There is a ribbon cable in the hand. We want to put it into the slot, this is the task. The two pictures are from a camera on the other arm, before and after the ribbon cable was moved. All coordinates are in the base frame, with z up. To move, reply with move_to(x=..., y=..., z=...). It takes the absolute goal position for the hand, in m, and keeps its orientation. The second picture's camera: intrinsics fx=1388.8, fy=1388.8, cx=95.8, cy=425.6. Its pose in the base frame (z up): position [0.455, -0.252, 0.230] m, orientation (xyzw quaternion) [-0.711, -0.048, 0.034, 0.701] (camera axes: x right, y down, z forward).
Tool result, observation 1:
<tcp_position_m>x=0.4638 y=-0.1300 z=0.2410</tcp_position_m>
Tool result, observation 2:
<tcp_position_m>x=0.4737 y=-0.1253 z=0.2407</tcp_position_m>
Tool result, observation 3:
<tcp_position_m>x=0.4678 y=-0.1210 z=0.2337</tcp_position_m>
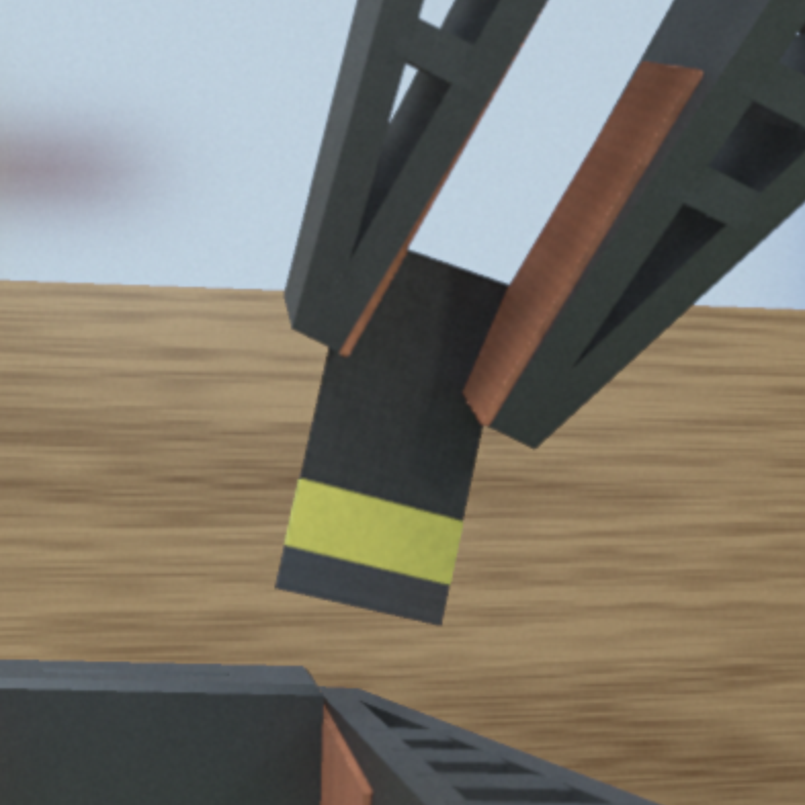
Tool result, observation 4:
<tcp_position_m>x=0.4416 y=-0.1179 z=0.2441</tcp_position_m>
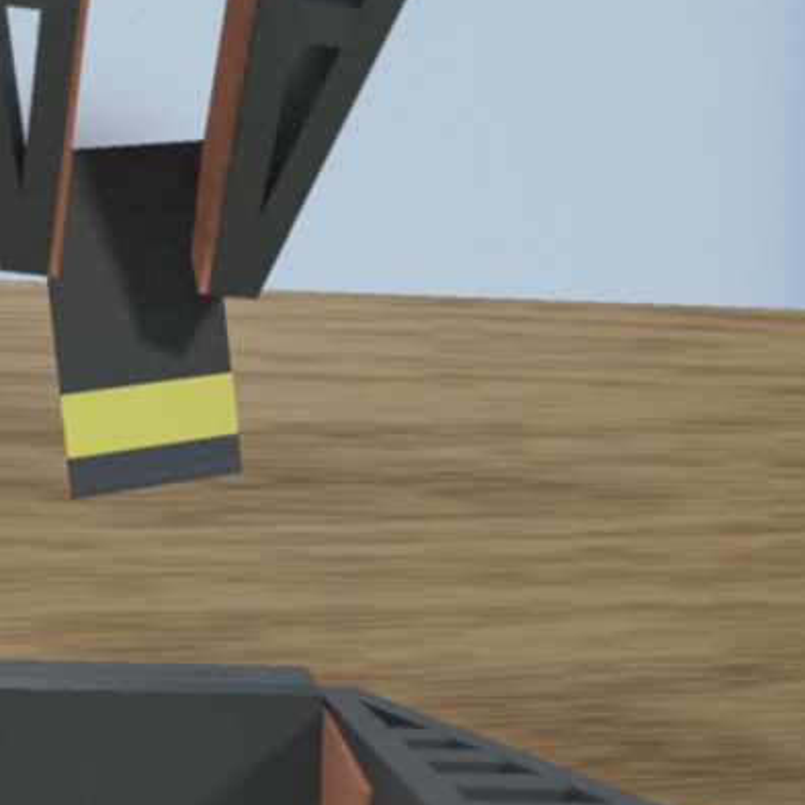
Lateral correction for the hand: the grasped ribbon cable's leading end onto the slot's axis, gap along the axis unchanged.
move_to(x=0.4392, y=-0.1128, z=0.2443)
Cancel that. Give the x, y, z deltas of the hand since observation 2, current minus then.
x=-0.0321 y=0.0074 z=0.0034
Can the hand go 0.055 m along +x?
move_to(x=0.4966, y=-0.1179, z=0.2441)
